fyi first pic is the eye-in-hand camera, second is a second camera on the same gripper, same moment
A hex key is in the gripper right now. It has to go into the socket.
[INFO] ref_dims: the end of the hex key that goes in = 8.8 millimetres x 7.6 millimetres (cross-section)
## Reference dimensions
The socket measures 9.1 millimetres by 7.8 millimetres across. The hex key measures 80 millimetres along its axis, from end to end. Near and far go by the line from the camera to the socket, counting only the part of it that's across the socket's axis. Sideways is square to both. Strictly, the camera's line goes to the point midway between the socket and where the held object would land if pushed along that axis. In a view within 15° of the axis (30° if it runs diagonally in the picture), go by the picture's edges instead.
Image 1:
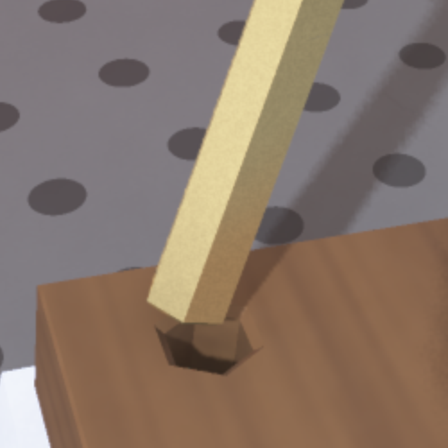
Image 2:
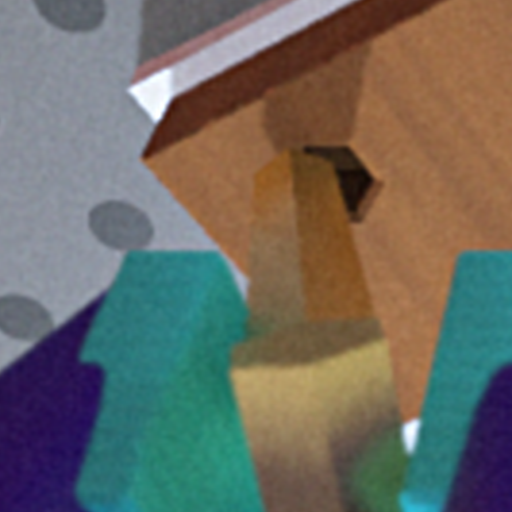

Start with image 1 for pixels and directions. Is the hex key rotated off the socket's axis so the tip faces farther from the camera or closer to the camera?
closer

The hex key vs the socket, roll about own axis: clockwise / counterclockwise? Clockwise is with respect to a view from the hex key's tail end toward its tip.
clockwise

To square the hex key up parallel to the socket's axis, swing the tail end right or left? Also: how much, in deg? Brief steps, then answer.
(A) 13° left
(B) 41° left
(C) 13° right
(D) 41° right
Tip at (185, 306)
30 mm back along its center line: (287, 29)
If it were straight, that would be at (210, 52)
The difference has a component of 75.2 px right
At about 11.06 px/mm, that's 75.2 / 11.06 = 6.8 mm
Its tail end leans asin(6.8 / 30) = 13° that way, so its tip points left
Final answer: A

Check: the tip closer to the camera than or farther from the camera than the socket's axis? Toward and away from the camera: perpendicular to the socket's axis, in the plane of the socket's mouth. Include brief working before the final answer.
Image 1: tip at (185, 306), socket at (209, 335)
Image 2: tip at (297, 188), socket at (330, 183)
Let g be the gap along the axis, d the offset away from image 1's camera, and s the offset to the right in image 1
s ≈ -2.7 mm
In image 1 it looks 2.5 mm out along the axis: 0.72 g + 0.7 d + 0.01 s = 2.5
In image 2 it looks 1.3 mm out along the axis: 0.49 g - 0.78 d - 0.39 s = 1.3
Solving: g = 2.4 mm, d = 1.2 mm
Final answer: farther
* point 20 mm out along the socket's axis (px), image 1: (227, 175)
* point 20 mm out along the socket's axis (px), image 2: (305, 285)
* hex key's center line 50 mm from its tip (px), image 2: (311, 304)
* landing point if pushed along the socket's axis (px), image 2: (300, 177)
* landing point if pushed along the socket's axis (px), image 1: (183, 324)
